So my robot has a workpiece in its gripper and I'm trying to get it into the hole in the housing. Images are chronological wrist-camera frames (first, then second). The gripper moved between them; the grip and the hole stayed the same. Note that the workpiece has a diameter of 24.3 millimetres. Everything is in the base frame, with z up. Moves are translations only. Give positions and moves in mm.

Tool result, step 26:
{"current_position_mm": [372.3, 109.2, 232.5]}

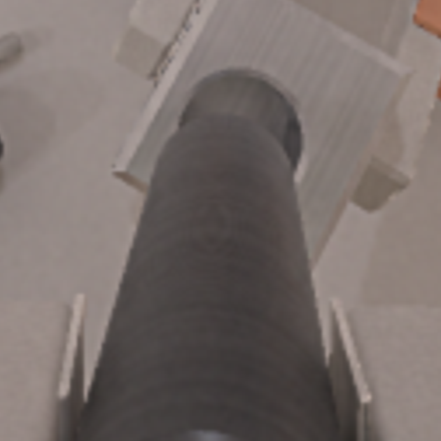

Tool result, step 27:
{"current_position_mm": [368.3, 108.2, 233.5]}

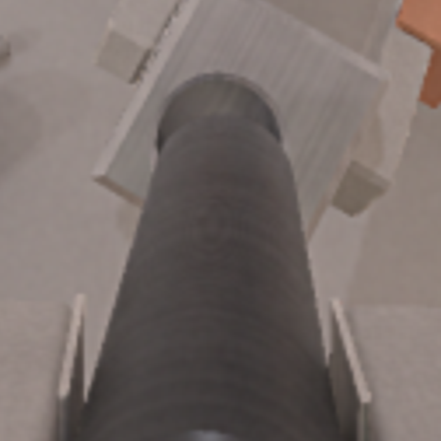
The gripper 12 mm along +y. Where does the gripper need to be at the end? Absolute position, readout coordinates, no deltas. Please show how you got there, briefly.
Now at [368.3, 108.2, 233.5]
Move by [0.0, 12.0, 0.0]
x: 368.3 + 0.0 = 368.3
y: 108.2 + 12.0 = 120.2
z: 233.5 + 0.0 = 233.5
Answer: [368.3, 120.2, 233.5]
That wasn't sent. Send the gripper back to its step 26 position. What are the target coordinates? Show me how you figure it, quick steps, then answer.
Now at [368.3, 108.2, 233.5]
Move by [4.0, 1.0, -1.0]
x: 368.3 + 4.0 = 372.3
y: 108.2 + 1.0 = 109.2
z: 233.5 - 1.0 = 232.5
Answer: [372.3, 109.2, 232.5]
